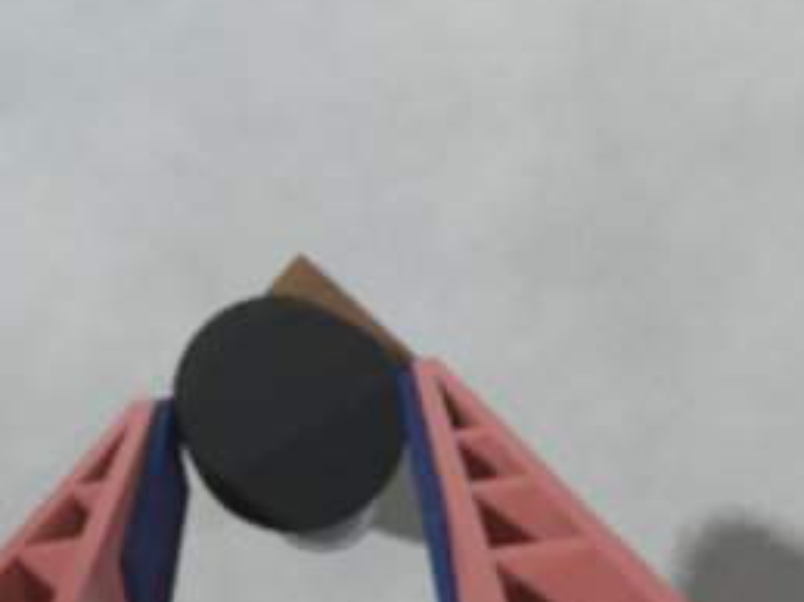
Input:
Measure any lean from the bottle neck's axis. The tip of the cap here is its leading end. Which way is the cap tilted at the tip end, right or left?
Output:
Left
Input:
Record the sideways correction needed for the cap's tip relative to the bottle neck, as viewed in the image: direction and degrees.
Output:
Right, 12°
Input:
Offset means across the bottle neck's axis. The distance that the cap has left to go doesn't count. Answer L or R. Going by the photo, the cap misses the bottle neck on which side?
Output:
L
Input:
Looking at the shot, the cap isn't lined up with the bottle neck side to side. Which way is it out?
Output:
Left
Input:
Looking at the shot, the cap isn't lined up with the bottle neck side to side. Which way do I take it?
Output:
Right
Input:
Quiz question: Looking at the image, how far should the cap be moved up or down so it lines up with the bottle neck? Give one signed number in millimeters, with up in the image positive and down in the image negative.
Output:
-30 mm
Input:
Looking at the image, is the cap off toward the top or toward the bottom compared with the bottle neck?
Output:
It's off toward the top of the image.
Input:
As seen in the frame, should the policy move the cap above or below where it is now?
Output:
Below
